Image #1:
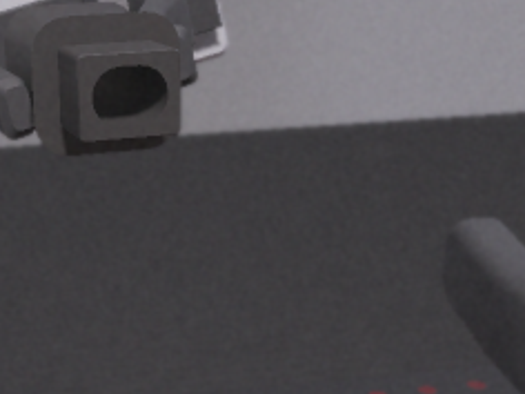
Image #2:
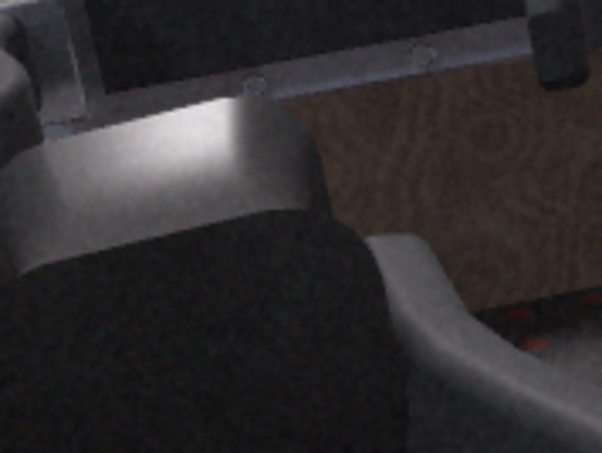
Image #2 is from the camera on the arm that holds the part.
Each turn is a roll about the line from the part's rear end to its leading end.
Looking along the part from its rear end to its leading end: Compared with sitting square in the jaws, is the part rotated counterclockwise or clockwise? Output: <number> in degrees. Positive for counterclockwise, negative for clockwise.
13

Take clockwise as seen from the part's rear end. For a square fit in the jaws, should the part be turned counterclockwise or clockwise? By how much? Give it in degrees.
clockwise, 13 deg

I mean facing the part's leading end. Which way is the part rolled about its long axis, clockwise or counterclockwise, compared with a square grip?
clockwise

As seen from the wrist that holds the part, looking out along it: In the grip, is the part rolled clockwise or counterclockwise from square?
counterclockwise
